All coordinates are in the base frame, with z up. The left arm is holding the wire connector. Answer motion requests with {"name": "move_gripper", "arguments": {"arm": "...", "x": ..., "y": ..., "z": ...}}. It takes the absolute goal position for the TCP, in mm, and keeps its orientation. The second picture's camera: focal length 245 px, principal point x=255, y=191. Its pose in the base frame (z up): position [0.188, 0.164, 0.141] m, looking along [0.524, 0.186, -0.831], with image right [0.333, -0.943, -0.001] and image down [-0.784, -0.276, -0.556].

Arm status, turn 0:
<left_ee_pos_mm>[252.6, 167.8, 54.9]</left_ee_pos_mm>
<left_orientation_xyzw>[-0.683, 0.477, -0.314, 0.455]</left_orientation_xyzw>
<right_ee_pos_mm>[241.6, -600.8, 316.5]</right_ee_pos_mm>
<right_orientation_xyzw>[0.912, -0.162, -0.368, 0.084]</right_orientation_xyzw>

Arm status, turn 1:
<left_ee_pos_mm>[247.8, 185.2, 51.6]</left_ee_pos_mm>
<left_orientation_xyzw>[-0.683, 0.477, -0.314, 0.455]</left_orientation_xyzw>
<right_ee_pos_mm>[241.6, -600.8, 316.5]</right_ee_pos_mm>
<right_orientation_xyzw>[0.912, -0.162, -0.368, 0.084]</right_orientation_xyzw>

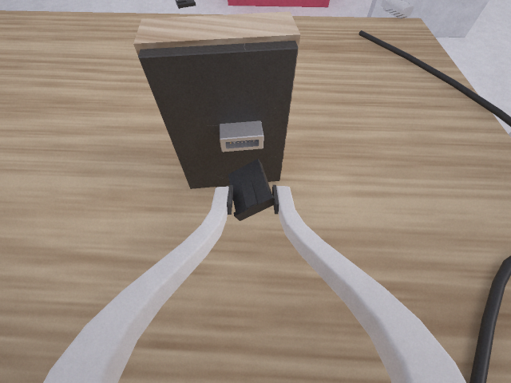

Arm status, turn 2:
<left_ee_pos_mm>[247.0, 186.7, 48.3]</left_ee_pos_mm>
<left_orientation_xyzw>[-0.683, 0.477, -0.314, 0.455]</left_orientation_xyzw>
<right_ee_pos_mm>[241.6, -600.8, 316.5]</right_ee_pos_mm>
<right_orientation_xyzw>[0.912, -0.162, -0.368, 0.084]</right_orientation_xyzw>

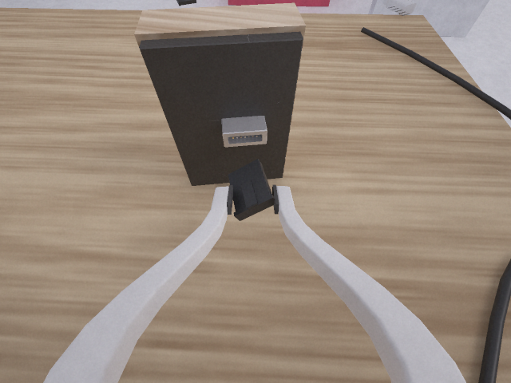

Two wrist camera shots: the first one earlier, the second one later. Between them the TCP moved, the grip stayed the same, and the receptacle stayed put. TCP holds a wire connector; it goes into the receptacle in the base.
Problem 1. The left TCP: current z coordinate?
48.3
